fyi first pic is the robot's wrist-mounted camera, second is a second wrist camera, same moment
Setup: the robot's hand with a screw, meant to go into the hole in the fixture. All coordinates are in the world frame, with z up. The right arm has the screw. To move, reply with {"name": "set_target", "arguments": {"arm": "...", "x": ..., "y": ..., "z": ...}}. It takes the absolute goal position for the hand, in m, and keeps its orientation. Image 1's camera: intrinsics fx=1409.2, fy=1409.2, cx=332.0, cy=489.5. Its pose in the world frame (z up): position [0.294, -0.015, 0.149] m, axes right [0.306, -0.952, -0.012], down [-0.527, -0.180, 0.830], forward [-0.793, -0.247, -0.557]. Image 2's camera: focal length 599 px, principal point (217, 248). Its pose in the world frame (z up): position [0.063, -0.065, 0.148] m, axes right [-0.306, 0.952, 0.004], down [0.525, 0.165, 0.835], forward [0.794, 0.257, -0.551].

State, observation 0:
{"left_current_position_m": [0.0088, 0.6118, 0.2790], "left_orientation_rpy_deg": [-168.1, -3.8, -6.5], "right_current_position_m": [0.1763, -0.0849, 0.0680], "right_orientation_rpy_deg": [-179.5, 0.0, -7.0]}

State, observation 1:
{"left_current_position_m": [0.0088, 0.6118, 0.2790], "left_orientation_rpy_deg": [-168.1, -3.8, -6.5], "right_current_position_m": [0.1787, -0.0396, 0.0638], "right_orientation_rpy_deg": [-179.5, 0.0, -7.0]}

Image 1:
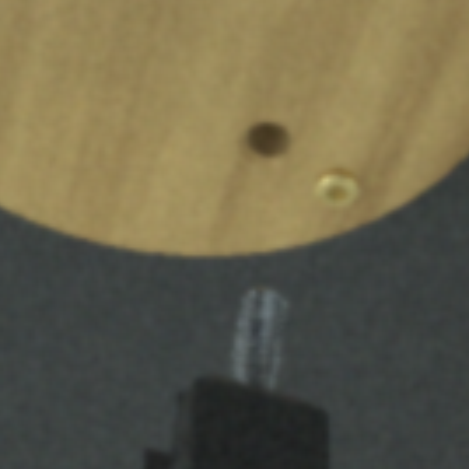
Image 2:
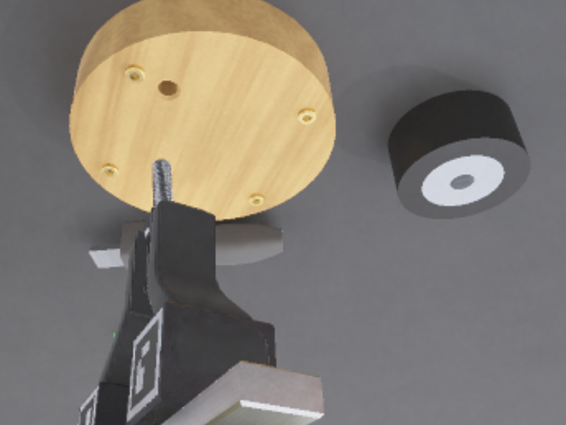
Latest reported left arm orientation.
[-168.1, -3.8, -6.5]

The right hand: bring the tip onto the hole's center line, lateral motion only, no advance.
{"name": "set_target", "arguments": {"arm": "right", "x": 0.1773, "y": -0.0394, "z": 0.0638}}
